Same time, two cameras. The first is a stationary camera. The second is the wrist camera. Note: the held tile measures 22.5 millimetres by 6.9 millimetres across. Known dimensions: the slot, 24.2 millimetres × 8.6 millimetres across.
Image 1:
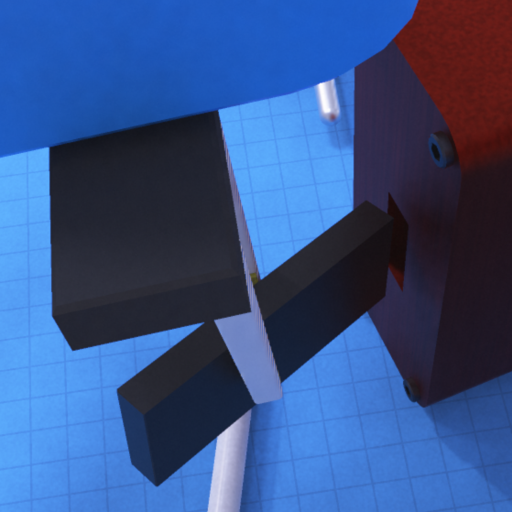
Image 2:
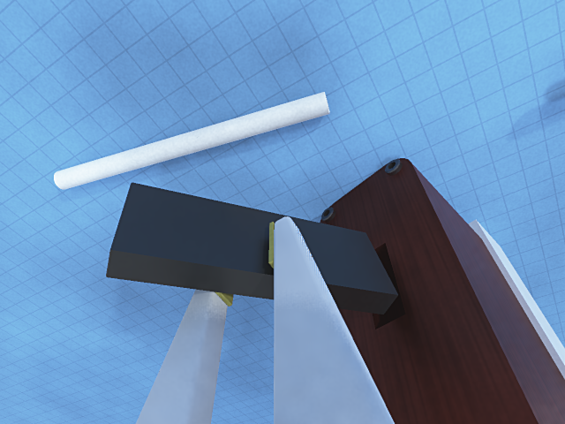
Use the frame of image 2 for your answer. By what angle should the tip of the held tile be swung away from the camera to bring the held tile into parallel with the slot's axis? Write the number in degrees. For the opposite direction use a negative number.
3

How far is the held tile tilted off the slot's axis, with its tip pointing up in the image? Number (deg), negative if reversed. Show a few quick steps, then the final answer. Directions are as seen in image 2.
Tip at (374, 270)
50 mm back along its center line: (177, 235)
If it were straight, that would be at (223, 146)
The difference has a component of 100.0 px down in the image
At about 4.81 px/mm, that's 100.0 / 4.81 = 20.8 mm
Its tail end leans asin(20.8 / 50) = 25° that way, so its tip points up in the image
=> 25

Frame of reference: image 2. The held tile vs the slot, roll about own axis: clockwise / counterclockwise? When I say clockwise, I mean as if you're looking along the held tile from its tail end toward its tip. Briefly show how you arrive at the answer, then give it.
Across its tip, its midline runs from (368, 280) to (381, 261)
Matched to the slot, that would run from (367, 278) to (381, 262)
So it's rolled about 7° counterclockwise
=> counterclockwise
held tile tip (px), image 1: (376, 249)
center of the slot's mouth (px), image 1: (395, 243)
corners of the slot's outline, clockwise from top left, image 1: (388, 191), (408, 225), (402, 292), (384, 260)
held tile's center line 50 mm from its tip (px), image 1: (188, 399)
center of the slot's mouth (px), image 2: (380, 282)
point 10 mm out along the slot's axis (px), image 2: (356, 263)
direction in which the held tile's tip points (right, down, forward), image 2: [0.92, 0.20, 0.33]
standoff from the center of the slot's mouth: 3.7 mm
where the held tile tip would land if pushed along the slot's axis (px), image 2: (383, 277)
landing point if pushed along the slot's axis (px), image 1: (393, 242)
